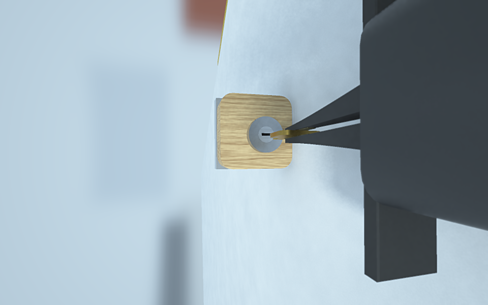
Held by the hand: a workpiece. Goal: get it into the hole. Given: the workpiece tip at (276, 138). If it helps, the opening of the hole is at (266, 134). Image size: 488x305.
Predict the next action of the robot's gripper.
Tilt the workpiece's tail end 2° away from the camera, pivoting on its tip. Shift the workpiece 5.4 mm up in the image and 2.3 mm towards the camera. Then guide it straight in.
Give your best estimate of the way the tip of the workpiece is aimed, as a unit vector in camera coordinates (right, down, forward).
[-0.20, 0.02, 0.98]
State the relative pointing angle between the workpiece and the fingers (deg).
3°
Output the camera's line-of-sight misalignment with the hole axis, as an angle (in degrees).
20°
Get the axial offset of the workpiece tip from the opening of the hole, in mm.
13.9 mm
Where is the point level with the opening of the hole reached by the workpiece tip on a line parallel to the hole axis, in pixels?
(270, 139)
